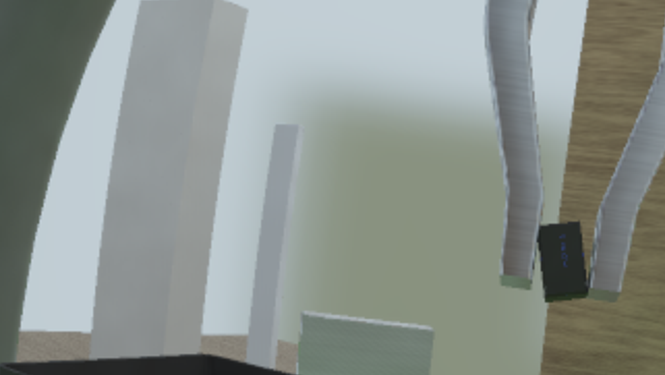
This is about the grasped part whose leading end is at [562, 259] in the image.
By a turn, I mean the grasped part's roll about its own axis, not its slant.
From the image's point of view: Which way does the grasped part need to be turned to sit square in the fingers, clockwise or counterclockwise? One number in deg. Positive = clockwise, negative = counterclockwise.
15

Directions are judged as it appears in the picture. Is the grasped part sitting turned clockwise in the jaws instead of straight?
no

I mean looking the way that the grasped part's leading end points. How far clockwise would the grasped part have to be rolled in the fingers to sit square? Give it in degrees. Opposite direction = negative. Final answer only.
-15

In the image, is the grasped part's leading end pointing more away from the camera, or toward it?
toward
